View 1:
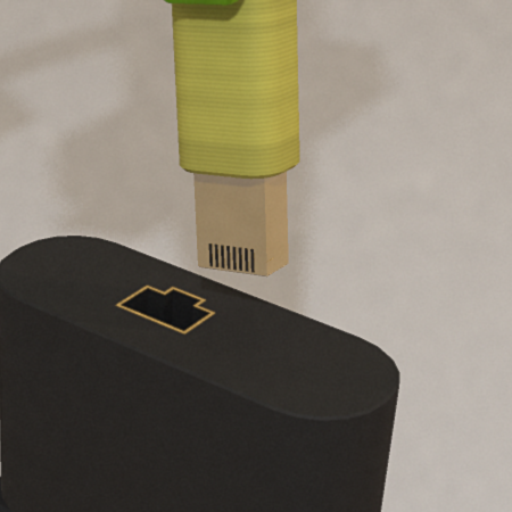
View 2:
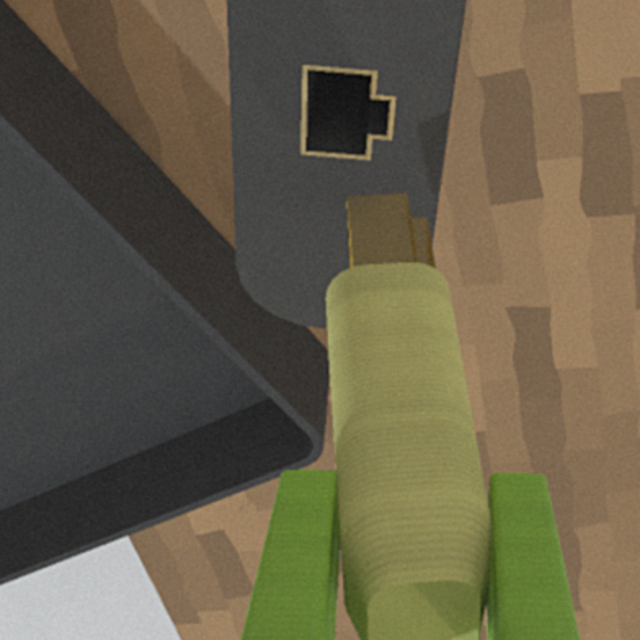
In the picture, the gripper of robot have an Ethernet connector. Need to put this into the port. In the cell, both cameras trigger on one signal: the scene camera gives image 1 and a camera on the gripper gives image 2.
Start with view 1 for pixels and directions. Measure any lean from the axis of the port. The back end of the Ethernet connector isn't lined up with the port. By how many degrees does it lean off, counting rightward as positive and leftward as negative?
-6°

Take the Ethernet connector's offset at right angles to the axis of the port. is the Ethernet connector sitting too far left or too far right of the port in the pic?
too far right

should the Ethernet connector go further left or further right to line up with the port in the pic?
further left

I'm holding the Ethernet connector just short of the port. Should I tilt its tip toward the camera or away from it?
Away from the camera.

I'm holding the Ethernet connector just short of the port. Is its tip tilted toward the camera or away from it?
Toward the camera.

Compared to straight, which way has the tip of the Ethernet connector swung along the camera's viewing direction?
Toward the camera

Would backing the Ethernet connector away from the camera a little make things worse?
No

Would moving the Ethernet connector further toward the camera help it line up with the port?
No

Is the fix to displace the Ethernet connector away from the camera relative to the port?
Yes
